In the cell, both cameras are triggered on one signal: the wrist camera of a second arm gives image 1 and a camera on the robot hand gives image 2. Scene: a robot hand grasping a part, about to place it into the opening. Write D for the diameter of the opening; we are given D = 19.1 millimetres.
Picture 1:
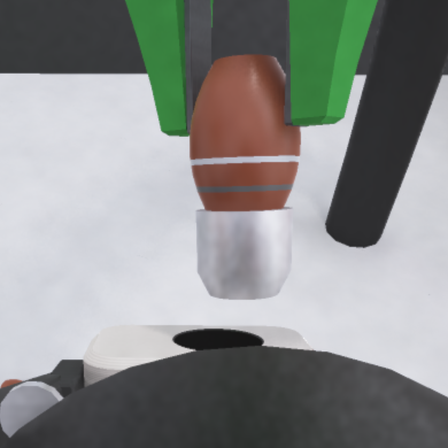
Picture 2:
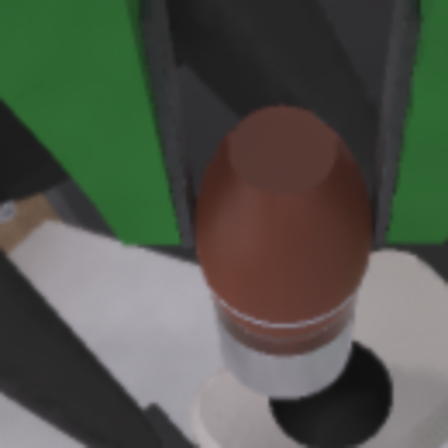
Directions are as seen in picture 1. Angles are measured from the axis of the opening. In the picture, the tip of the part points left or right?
right
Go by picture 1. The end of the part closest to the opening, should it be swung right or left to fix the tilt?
It should be swung left.
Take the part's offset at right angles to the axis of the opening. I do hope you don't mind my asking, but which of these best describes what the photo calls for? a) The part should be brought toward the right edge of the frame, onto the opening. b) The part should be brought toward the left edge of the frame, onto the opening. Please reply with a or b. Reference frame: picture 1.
b
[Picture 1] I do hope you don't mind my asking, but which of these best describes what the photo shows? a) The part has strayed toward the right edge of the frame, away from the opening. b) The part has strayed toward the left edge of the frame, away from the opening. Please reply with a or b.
a
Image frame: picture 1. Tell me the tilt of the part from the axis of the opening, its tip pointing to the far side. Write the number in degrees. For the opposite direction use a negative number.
0
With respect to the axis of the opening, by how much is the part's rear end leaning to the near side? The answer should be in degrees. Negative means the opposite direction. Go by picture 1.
0
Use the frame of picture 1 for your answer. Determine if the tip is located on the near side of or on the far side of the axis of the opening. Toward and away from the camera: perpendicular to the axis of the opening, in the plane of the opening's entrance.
Near side
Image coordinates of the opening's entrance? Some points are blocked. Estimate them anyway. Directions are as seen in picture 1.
[218, 339]
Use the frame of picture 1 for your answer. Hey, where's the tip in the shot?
[243, 293]
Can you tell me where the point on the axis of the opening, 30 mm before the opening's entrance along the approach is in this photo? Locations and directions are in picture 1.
[223, 193]
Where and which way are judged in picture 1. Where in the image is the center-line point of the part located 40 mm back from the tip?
[245, 71]
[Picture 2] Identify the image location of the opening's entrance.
[330, 393]
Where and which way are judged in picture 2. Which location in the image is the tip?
[285, 355]
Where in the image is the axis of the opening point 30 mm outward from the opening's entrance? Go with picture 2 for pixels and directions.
[333, 289]
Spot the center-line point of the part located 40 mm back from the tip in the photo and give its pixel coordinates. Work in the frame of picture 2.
[282, 162]
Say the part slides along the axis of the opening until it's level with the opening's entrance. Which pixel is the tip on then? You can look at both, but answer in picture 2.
[288, 388]
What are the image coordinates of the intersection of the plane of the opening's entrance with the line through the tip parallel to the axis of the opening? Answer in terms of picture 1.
[241, 346]
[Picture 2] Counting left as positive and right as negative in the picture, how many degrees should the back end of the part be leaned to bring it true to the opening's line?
2°
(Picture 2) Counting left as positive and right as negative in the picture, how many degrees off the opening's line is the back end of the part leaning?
-2°
